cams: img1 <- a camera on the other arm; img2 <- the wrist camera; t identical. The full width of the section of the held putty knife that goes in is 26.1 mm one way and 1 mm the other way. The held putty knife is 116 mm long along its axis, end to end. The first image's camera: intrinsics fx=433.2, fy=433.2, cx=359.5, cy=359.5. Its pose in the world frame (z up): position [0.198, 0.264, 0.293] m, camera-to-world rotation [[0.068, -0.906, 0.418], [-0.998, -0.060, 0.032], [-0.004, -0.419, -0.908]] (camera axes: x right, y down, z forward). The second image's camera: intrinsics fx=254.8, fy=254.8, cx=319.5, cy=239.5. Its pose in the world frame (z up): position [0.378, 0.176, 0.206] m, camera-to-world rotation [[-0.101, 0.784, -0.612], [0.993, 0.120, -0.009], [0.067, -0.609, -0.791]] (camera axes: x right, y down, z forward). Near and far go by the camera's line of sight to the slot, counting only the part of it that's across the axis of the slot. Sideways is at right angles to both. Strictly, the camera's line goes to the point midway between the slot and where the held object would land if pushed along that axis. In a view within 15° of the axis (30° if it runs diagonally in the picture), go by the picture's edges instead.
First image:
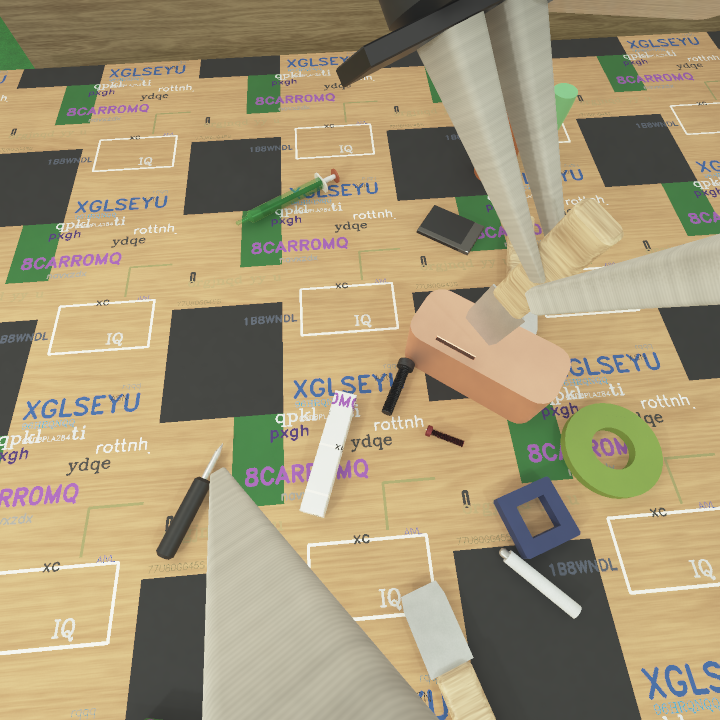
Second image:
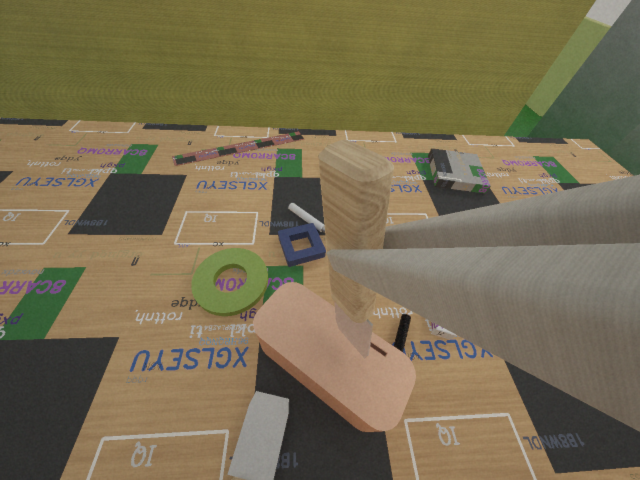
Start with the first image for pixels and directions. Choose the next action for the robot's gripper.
Tilt the held putty knife's rear end 11° to the left and 2° away from the viewer, pivoting on its tip. Twist it 19° anticlockwise, as seen from its rear end. Move the held putty knife 8.2 mm to the left and 10.1 mm toward the viewer. Then guide it straight in.
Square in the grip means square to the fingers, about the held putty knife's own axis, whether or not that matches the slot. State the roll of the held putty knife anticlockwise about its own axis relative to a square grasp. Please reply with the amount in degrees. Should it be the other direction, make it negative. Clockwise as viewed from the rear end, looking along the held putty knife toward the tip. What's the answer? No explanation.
0
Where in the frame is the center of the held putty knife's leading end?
(477, 331)
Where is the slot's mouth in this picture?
(455, 347)
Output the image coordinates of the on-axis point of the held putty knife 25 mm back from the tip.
(495, 315)
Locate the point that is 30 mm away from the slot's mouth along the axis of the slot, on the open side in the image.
(465, 324)
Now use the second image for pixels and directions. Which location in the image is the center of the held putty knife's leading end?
(351, 342)
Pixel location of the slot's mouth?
(366, 341)
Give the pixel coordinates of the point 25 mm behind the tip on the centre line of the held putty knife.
(351, 322)
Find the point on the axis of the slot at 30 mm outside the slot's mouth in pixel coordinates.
(378, 324)
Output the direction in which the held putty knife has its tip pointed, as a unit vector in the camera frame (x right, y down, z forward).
[0.08, 0.70, 0.71]
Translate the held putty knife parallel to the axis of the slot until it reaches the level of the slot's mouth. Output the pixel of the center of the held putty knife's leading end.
(348, 348)
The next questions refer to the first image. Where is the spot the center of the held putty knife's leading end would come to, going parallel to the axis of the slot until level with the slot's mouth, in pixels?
(472, 340)
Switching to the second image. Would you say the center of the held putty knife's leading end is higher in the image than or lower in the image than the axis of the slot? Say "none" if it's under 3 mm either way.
lower
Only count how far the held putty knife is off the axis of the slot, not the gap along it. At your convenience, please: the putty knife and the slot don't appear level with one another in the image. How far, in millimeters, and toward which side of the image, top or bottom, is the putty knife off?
Toward the bottom, 4.7 mm
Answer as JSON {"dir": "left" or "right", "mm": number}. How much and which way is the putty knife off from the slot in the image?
{"dir": "left", "mm": 12.1}
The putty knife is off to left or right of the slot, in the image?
Left
